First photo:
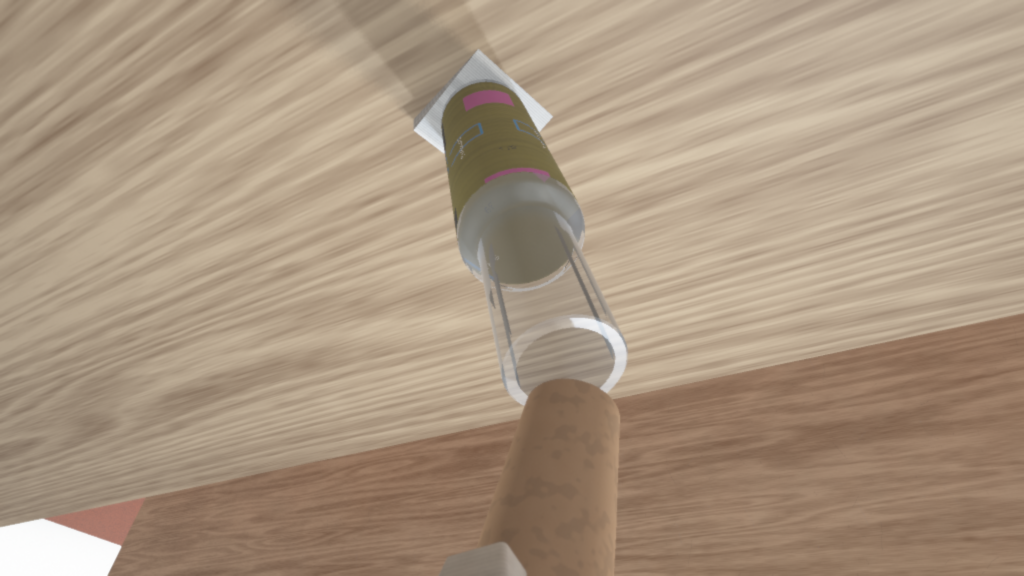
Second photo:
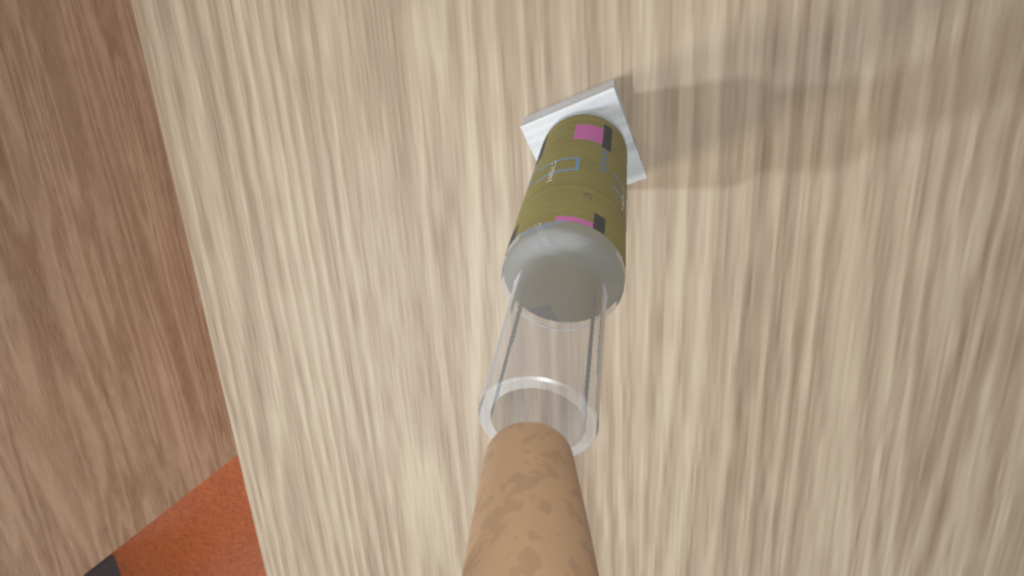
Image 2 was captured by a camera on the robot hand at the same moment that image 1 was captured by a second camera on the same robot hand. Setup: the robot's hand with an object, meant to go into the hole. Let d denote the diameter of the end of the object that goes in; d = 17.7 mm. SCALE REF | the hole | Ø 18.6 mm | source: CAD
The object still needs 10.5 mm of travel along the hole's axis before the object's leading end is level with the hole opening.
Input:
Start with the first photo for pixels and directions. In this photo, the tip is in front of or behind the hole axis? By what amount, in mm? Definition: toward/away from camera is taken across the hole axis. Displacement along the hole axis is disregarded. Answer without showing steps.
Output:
behind, 0.3 mm

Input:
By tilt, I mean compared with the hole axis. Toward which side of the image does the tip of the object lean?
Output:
Right

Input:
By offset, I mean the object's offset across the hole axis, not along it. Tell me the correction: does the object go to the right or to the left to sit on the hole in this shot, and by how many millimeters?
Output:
To the right, 1.5 millimeters

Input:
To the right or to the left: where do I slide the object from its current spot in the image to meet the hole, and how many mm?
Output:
To the right, 1.5 mm

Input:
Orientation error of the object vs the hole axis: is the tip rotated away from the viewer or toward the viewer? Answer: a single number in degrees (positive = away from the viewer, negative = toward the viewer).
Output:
+6

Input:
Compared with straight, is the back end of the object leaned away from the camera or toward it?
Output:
Toward the camera
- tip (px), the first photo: (571, 413)
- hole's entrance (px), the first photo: (565, 367)
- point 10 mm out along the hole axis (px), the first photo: (579, 408)
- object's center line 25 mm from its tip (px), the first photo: (546, 552)
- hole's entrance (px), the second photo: (537, 422)
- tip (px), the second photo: (528, 461)
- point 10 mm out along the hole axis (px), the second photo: (530, 465)
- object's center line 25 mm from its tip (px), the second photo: (530, 567)
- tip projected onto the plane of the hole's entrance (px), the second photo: (536, 417)
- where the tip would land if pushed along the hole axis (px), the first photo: (558, 371)

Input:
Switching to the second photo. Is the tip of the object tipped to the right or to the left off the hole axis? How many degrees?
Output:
left, 6°

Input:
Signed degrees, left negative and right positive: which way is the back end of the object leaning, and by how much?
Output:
+6°

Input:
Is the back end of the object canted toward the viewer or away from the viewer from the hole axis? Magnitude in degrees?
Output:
toward, 21°

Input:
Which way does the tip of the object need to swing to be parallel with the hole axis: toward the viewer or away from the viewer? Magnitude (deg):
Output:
toward, 21°
